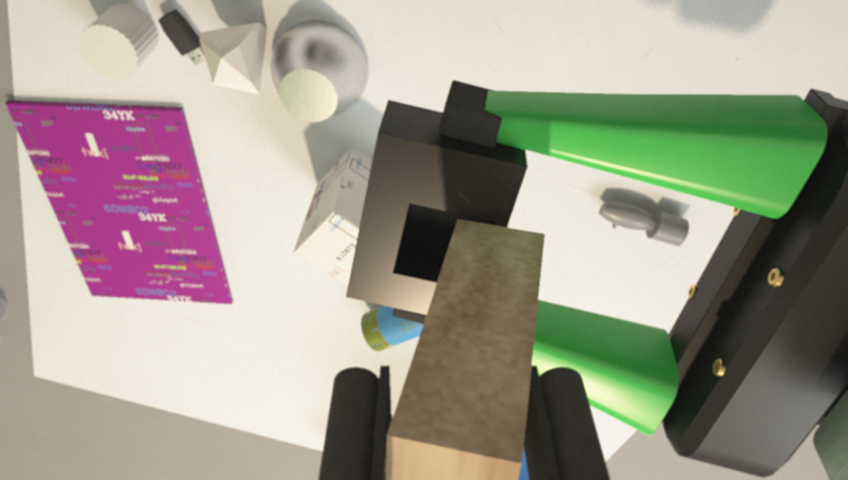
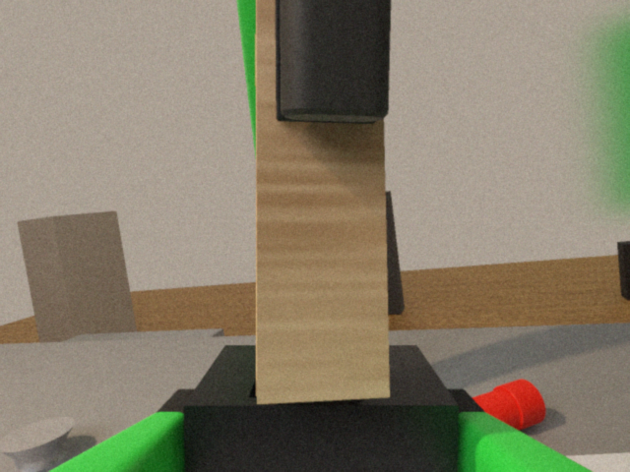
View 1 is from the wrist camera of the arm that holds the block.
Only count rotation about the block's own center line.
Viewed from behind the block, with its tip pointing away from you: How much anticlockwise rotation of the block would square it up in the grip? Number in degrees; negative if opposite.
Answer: 4

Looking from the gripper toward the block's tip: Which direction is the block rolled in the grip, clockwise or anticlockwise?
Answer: Clockwise

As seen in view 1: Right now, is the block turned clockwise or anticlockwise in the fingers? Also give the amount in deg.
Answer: 4° clockwise

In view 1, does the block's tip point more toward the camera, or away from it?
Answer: Away
